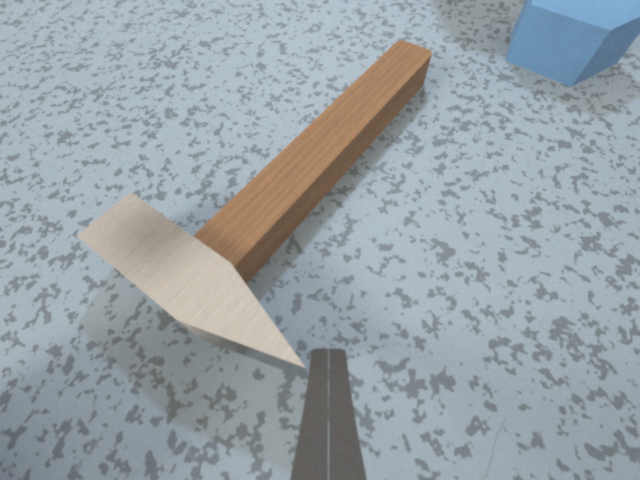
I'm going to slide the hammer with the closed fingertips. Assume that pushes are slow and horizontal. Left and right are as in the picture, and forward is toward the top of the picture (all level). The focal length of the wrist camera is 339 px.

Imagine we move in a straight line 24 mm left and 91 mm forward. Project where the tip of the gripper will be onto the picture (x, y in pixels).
(277, 165)

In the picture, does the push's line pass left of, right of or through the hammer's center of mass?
Right of it

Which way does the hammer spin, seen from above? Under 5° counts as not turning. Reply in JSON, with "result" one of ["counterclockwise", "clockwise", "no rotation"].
{"result": "counterclockwise"}

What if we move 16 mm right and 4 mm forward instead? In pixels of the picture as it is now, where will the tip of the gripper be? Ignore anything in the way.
(372, 343)

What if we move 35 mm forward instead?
(327, 265)

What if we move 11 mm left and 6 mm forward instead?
(299, 336)

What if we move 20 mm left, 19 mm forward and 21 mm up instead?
(268, 282)
